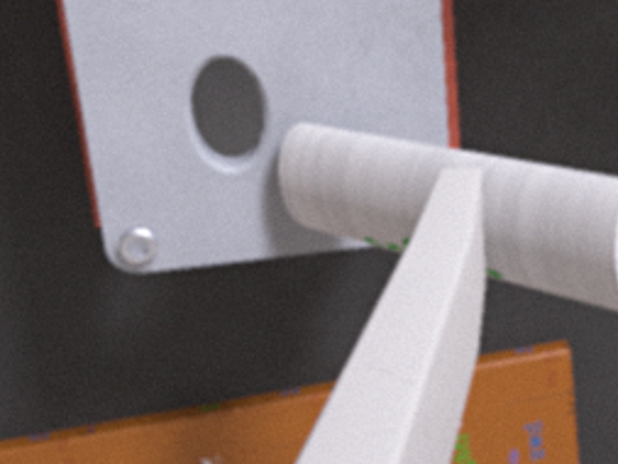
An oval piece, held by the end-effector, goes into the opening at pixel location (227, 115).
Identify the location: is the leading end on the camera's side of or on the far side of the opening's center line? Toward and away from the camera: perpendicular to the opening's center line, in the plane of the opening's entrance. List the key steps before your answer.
Leading end at (306, 175), opening at (227, 115)
Gap along the axis ≈ 3.4 mm
Pushed straight in, it lands at (306, 168)
Its miss has a component of 57.3 px away from the camera
Scale that way ≈ 5.51 px/mm
Offset = 57.3 / 5.51 = 10.4 mm
Final answer: far side

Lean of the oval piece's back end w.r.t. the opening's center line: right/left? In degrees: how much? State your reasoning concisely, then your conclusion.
Leading end at (306, 175)
50 mm back along its center line: (507, 220)
If it were straight, that would be at (324, 313)
The difference has a component of 192.0 px right
At about 7.18 px/mm, that's 192.0 / 7.18 = 26.7 mm
Its back end leans asin(26.7 / 50) = 32° that way, so its leading end points left
Final answer: 32 degrees right

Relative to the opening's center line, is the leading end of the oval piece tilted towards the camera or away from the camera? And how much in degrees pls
11 degrees away

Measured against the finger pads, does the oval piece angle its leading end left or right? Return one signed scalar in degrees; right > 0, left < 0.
-46

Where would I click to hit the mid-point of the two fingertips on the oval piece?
(569, 224)

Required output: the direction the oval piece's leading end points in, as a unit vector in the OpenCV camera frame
[-0.71, -0.12, 0.69]

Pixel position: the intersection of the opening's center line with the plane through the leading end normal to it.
(227, 121)
